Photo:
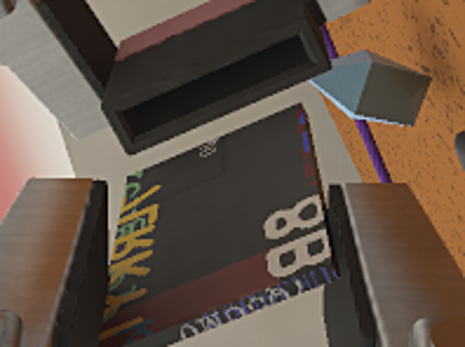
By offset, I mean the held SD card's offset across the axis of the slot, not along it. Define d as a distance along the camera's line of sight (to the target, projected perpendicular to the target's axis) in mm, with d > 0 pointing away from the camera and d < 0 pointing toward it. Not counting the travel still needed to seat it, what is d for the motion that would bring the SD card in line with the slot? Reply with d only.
-4.0

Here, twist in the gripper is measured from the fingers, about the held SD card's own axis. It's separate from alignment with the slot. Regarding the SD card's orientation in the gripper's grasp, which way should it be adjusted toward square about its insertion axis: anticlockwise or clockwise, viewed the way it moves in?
Clockwise

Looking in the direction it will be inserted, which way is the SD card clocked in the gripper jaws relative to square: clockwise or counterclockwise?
Counterclockwise
